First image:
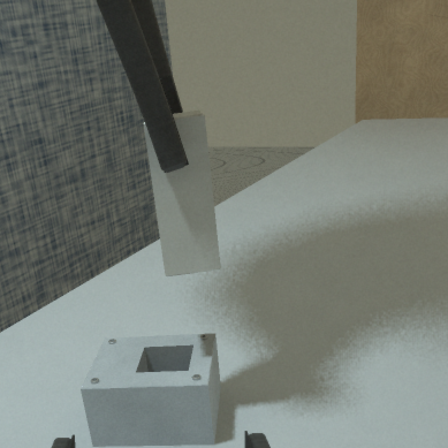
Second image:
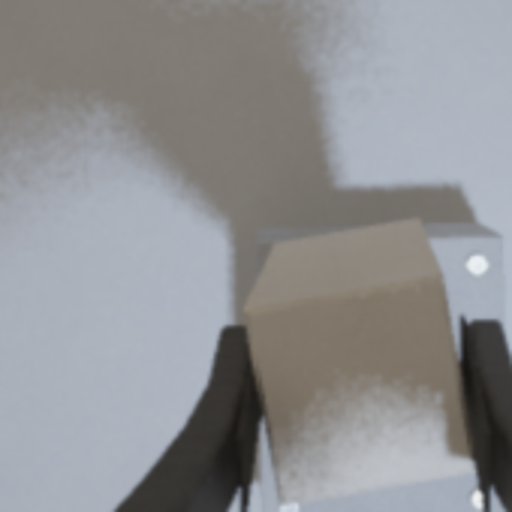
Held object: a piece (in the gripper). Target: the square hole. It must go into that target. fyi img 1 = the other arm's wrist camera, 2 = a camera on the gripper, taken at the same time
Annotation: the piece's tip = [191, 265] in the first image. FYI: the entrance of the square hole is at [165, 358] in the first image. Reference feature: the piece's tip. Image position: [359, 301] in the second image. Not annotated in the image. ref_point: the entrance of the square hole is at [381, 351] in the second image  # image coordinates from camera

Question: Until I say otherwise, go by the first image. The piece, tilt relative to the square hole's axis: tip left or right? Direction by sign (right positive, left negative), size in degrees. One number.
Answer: 1
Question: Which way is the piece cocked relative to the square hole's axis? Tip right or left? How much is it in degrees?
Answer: 1° right
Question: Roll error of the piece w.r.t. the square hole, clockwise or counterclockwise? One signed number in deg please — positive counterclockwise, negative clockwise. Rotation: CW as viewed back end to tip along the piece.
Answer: 9
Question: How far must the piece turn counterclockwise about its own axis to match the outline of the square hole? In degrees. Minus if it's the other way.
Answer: -9
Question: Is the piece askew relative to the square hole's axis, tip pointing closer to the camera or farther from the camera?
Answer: closer
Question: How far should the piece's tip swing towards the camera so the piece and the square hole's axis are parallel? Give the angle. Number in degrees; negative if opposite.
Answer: -4
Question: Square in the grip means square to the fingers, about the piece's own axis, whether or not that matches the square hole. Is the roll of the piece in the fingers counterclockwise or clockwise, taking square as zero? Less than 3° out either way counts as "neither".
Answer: counterclockwise
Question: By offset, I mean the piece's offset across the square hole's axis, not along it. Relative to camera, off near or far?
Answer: Far
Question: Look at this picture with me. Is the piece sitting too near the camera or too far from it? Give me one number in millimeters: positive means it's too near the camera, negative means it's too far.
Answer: -3.8 mm
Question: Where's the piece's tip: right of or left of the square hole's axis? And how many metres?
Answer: 0.0172 m right
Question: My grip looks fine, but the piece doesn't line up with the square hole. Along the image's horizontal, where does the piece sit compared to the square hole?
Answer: To the right of it.
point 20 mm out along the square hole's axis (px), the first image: [160, 320]
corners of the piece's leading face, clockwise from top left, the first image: [166, 262], [215, 255], [219, 269], [167, 276]
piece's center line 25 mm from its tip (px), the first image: [185, 210]
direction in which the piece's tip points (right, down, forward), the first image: [0.13, 0.91, 0.40]
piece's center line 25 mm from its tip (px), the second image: [360, 329]
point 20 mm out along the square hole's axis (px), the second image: [390, 370]
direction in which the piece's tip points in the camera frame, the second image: [-0.02, -0.04, 1.00]
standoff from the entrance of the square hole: 0.0430 m
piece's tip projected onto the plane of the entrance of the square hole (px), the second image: [345, 270]
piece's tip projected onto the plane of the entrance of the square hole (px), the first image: [201, 350]
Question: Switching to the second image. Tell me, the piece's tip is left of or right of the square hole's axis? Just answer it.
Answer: left
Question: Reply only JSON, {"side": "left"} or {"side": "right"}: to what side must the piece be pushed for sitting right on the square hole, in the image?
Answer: {"side": "right"}
